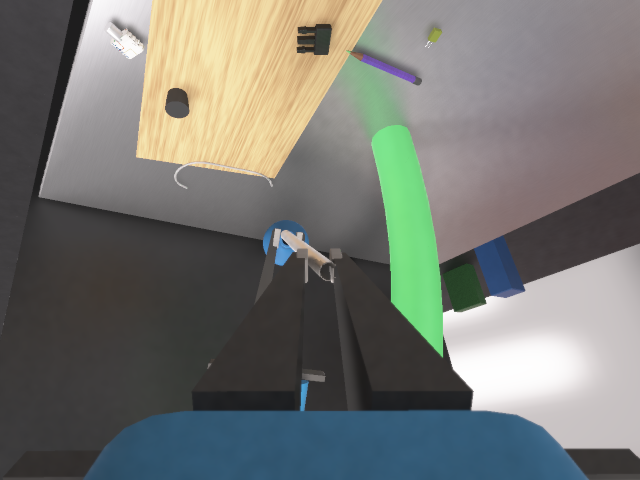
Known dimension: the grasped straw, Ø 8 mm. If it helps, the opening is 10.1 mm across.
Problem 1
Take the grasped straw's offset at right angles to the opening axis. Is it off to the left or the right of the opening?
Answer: left
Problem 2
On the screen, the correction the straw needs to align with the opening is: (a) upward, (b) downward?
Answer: (b) downward
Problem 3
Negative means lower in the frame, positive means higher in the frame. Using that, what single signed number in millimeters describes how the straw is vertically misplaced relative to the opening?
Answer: +1.9 mm
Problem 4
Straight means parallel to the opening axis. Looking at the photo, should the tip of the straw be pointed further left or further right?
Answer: It should be pointed further right.
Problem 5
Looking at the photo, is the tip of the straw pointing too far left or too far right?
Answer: It's pointing too far left.
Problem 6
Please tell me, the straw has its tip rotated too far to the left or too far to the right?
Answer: Too far to the left.
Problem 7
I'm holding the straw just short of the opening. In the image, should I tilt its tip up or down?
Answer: Down
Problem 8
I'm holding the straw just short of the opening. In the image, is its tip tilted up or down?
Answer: Up
